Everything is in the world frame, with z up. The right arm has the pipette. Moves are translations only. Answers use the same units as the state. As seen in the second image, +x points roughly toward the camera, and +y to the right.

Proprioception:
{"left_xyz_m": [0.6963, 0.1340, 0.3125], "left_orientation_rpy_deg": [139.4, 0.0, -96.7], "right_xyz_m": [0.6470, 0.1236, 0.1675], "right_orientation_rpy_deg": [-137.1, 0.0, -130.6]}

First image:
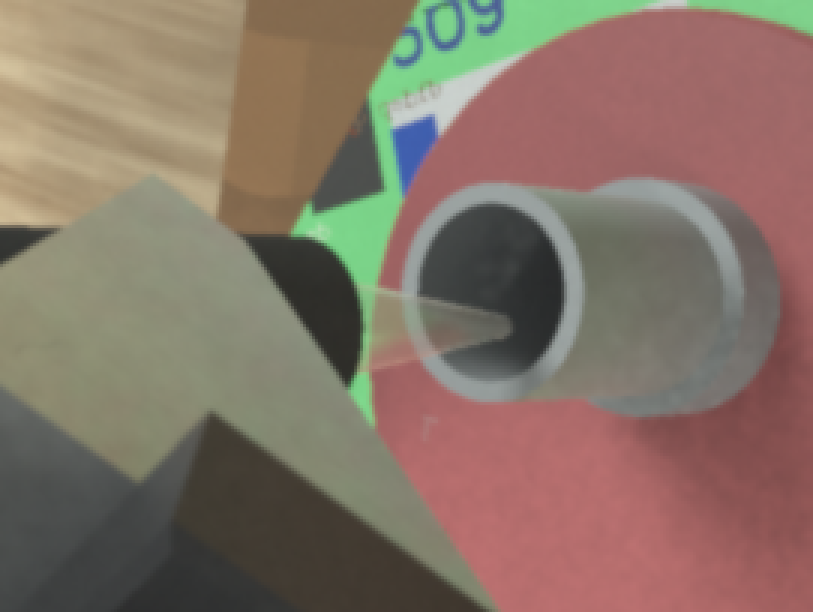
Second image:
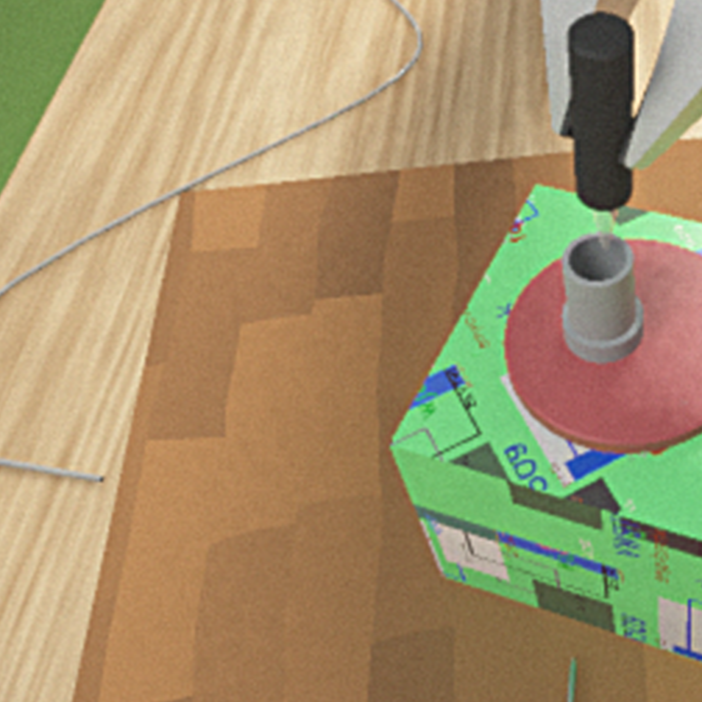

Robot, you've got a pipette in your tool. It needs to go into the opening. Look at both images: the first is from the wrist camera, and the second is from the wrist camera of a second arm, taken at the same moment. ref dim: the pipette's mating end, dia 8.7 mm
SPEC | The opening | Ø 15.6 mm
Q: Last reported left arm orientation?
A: [139.4, 0.0, -96.7]
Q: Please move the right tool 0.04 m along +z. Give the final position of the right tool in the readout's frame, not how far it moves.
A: [0.6470, 0.1236, 0.2075]
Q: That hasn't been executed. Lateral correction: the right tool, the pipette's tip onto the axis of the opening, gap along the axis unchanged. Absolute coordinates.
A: [0.6499, 0.1212, 0.1675]
